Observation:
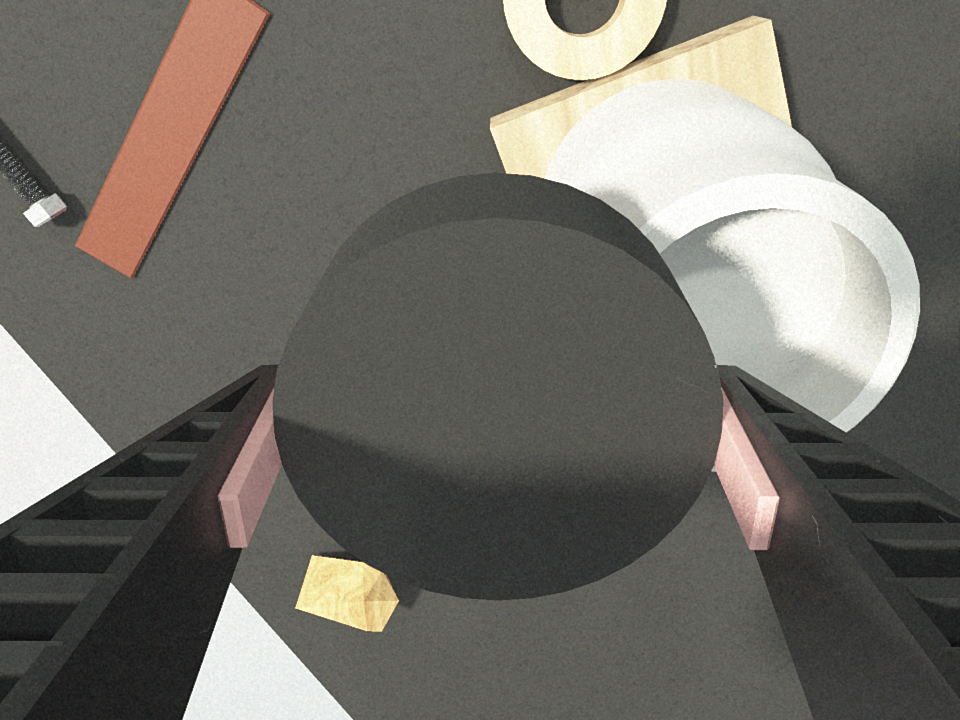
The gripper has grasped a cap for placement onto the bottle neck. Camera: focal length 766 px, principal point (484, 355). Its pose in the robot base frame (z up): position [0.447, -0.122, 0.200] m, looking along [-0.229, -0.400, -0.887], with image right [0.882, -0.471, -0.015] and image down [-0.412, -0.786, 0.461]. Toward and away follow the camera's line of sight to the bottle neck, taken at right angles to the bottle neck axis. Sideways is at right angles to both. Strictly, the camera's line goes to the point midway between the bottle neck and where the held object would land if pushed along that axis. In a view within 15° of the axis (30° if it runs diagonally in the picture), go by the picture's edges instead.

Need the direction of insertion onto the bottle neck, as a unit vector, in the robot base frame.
[0.00, 0.00, -1.00]

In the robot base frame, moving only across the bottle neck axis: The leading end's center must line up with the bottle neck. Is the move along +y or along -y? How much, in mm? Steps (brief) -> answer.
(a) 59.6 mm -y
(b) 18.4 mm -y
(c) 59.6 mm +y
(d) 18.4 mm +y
Move right ≈ 39.1 mm, along [0.99, -0.13, 0.00]
Move farther from the camera ≈ 13.5 mm, along [-0.13, -0.99, 0.00]
y: 39.1 × -0.13 + 13.5 × -0.99 = -18.4 mm
So: b

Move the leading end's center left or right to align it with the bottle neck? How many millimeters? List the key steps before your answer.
Leading end at (496, 360), bottle neck at (750, 340)
Gap along the axis ≈ 5.2 mm
Pushed straight on, it lands at (496, 345)
Its miss has a component of 242.7 px left
Scale that way ≈ 6.21 px/mm
Offset = 242.7 / 6.21 = 39.1 mm
So: Right, 39.1 mm

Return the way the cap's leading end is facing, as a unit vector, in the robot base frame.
[0.00, 0.00, -1.00]

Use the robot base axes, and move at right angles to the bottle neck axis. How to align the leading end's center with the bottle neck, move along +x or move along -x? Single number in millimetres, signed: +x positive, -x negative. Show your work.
Move right ≈ 39.1 mm, along [0.99, -0.13, 0.00]
Move farther from the camera ≈ 13.5 mm, along [-0.13, -0.99, 0.00]
x: 39.1 × 0.99 + 13.5 × -0.13 = 37.0 mm
So: 37.0
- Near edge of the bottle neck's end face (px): (715, 194)
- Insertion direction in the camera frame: [0.01, -0.46, 0.89]
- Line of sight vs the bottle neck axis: 32°
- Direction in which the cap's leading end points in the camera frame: [0.01, -0.46, 0.89]
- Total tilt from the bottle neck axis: 0°
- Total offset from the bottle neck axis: 41.3 mm
